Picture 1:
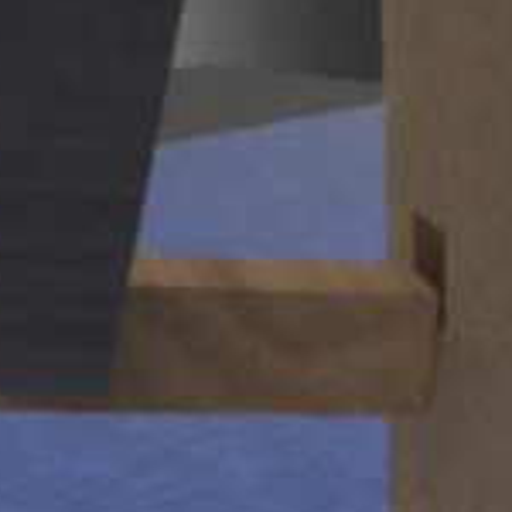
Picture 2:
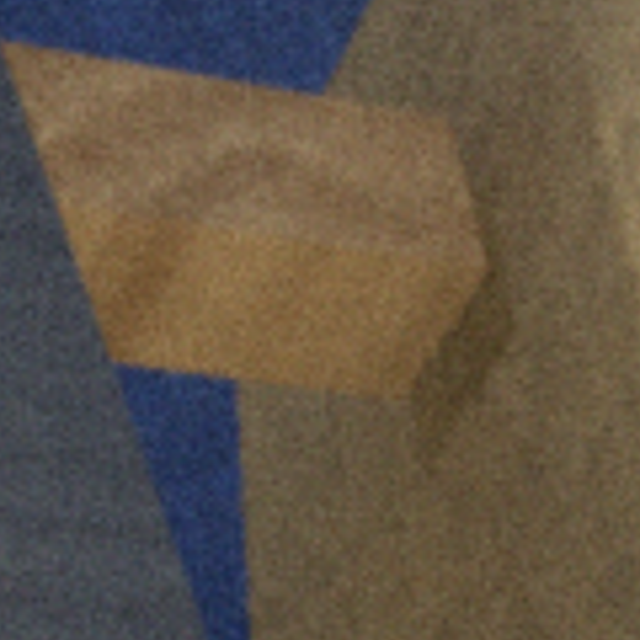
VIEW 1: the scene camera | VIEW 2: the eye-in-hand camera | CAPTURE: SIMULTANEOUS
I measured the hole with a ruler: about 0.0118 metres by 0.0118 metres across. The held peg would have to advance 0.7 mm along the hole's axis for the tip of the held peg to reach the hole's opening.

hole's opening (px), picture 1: (428, 284)
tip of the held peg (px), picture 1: (421, 338)
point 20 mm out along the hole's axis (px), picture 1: (209, 298)
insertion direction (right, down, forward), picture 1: [0.96, -0.06, 0.29]
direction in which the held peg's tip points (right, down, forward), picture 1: [0.95, 0.04, 0.31]
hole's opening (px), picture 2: (455, 328)
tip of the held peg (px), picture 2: (434, 259)
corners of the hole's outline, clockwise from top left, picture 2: (485, 180), (516, 334), (422, 476), (401, 322)
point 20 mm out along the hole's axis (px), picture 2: (112, 251)
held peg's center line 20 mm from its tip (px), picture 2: (101, 209)
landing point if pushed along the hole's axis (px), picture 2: (445, 262)
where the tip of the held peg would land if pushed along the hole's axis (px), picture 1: (428, 338)
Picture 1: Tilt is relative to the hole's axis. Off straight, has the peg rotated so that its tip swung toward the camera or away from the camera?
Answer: Away from the camera
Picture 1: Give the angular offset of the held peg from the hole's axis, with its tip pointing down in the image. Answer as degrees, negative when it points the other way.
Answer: 5
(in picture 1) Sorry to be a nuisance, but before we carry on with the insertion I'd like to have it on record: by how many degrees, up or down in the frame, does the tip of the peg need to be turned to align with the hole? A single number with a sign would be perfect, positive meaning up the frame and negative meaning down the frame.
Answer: +5°
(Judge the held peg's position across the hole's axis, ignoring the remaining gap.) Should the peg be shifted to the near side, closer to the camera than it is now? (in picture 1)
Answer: Yes
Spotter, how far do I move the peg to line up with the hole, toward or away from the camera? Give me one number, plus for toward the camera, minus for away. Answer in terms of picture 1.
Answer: +1.4 mm
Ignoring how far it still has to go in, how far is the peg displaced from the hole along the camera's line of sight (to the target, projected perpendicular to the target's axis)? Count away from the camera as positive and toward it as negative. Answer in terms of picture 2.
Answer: +3.7 mm
